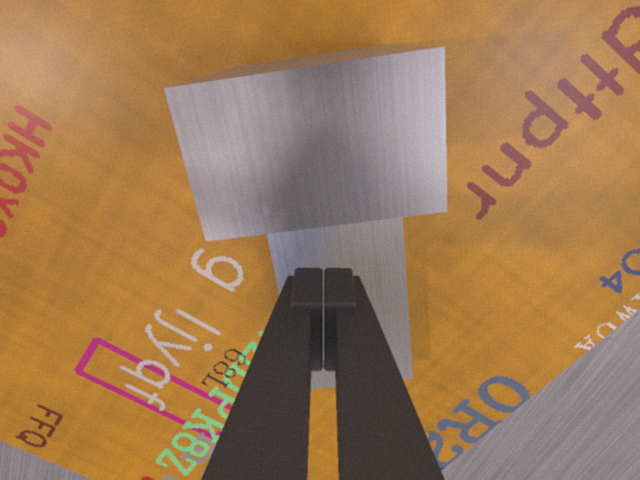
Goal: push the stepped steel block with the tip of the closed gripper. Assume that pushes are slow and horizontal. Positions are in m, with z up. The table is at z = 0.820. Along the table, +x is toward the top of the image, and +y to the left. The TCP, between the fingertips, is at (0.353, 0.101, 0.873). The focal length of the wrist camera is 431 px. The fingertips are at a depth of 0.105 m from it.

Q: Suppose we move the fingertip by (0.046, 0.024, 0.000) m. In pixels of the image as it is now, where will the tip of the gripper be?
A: (201, 102)

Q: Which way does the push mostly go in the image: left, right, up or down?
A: up

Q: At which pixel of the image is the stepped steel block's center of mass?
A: (328, 193)

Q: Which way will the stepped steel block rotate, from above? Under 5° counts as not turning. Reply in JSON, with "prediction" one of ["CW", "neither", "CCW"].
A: {"prediction": "CW"}

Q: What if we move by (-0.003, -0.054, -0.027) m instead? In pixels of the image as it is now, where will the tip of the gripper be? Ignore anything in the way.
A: (502, 259)

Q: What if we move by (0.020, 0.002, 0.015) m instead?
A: (311, 252)

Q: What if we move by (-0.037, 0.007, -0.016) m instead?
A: (301, 372)

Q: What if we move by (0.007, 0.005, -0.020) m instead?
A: (306, 237)
